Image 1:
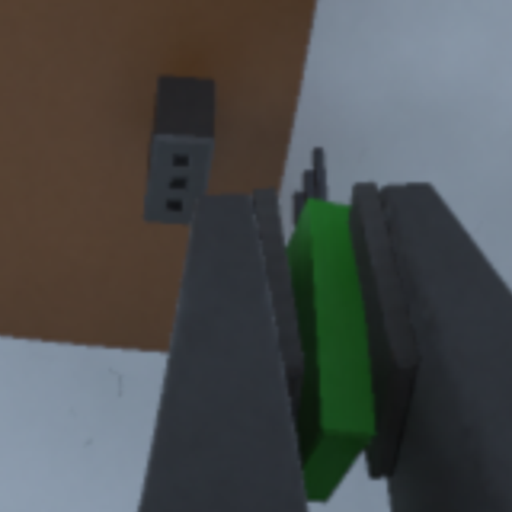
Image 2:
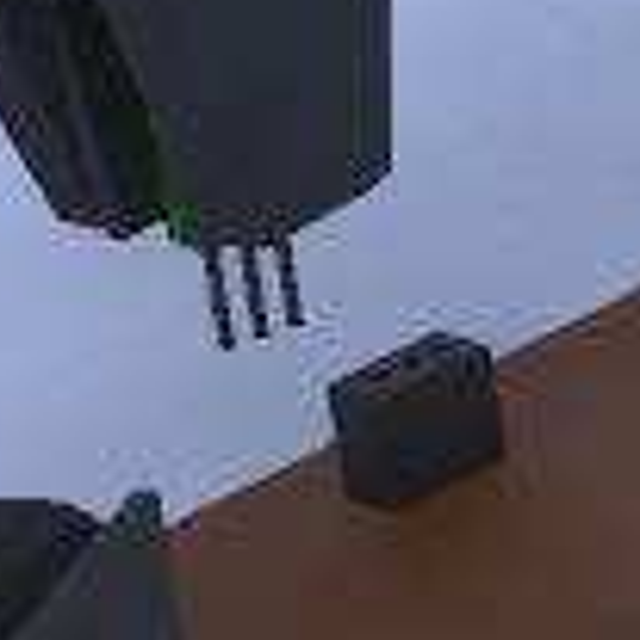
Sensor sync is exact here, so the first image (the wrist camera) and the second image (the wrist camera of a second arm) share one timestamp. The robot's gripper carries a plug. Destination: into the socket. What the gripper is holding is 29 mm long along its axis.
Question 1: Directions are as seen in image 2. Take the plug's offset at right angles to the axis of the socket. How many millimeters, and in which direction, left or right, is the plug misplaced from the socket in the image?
8.6 mm, left
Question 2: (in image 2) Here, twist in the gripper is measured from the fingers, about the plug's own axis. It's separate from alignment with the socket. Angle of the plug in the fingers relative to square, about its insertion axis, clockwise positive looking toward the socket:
+14°
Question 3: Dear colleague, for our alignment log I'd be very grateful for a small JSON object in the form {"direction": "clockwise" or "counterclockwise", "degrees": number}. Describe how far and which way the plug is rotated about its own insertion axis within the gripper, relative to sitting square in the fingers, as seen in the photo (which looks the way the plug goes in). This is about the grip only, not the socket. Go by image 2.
{"direction": "clockwise", "degrees": 14}
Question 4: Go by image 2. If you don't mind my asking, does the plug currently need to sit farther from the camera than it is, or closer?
closer
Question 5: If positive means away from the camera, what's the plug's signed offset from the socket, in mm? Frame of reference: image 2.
+6.2 mm
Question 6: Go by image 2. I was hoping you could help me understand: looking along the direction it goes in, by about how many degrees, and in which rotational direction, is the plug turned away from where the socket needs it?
9° clockwise
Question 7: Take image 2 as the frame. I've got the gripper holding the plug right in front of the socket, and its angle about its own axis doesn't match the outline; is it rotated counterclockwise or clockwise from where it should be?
It's rotated 9° clockwise from where it should be.
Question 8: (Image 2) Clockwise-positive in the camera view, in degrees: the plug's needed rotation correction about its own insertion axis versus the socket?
-9°
